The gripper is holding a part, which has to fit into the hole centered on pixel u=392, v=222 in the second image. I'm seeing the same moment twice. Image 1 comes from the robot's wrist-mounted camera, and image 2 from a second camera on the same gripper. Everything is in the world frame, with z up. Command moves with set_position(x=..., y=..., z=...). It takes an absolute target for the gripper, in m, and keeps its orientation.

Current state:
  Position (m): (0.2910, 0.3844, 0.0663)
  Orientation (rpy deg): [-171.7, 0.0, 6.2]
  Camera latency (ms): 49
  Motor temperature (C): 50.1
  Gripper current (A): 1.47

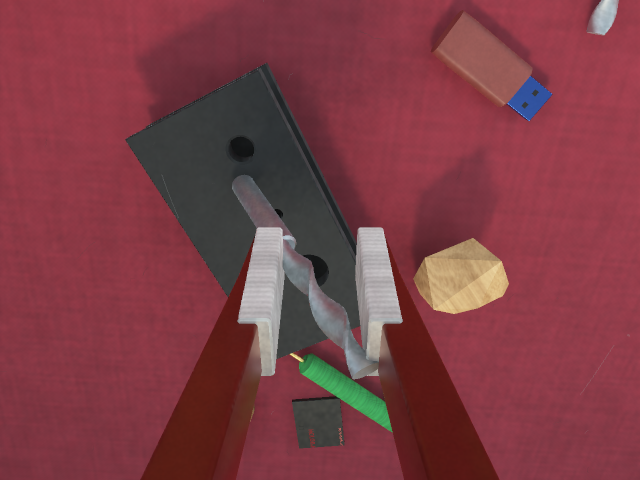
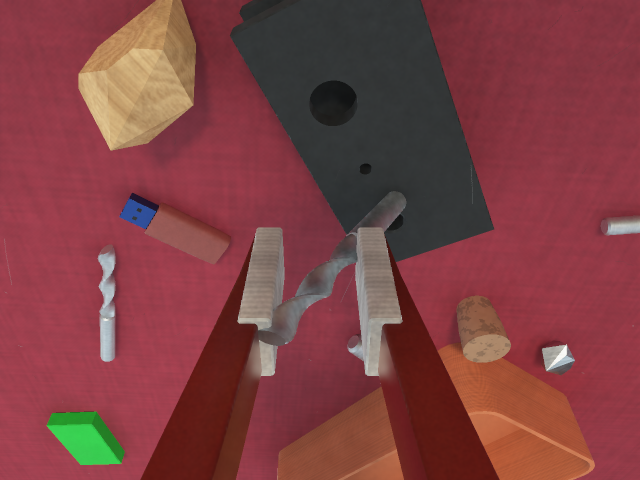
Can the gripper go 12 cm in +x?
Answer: set_position(x=0.4110, y=0.3844, z=0.0663)
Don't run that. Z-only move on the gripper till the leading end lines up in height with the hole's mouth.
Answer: set_position(x=0.2910, y=0.3844, z=0.0646)
